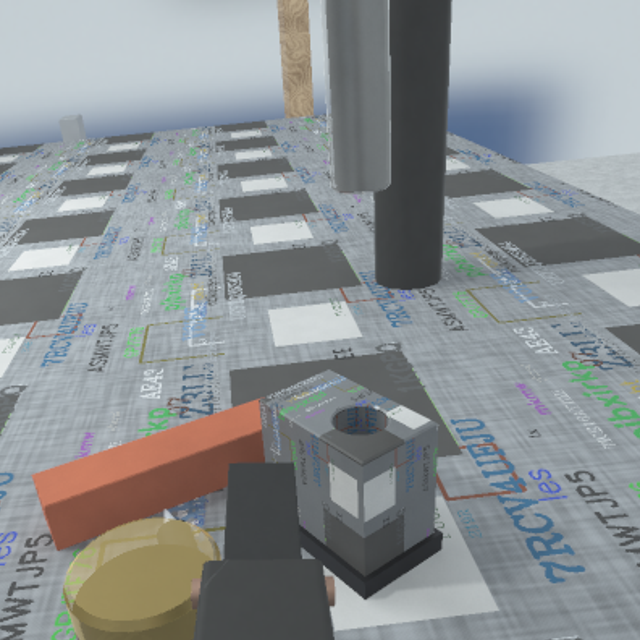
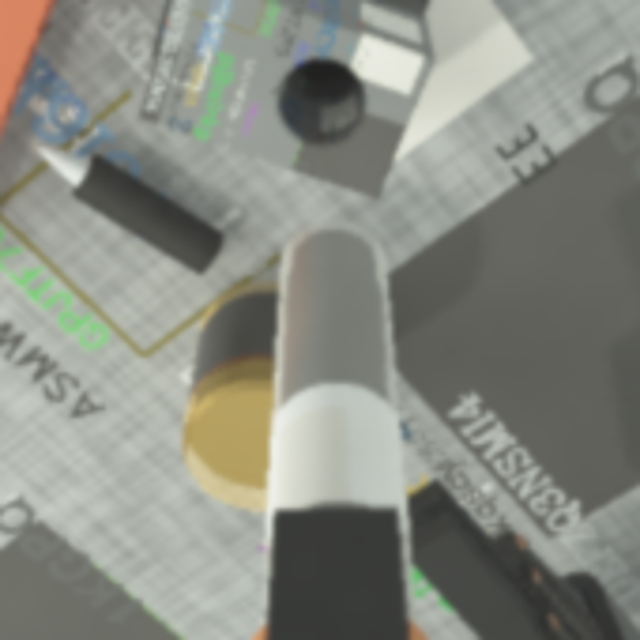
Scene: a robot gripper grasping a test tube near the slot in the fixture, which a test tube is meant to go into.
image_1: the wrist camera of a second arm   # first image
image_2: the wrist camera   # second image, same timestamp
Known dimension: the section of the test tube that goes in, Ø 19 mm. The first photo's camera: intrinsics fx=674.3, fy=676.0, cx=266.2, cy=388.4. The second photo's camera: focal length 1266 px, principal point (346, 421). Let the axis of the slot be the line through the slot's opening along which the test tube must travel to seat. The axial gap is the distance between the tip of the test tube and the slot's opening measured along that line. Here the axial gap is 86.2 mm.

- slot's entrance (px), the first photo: (360, 419)
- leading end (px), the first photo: (361, 187)
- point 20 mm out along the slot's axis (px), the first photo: (359, 372)
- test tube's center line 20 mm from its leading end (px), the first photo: (358, 120)
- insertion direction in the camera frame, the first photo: [0.09, 0.88, 0.48]
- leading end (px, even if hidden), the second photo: (333, 264)
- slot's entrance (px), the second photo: (322, 102)
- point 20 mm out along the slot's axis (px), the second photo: (322, 133)
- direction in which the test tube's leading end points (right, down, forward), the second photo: [-0.02, -0.58, 0.81]
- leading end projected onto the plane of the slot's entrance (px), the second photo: (331, 101)
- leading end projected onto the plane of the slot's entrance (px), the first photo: (365, 419)
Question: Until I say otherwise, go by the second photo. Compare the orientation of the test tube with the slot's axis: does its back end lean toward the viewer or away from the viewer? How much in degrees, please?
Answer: 2° away
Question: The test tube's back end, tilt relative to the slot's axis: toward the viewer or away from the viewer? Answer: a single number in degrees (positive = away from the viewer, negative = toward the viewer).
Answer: 2
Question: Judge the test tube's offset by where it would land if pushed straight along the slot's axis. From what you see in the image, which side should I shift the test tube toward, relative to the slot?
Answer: The left
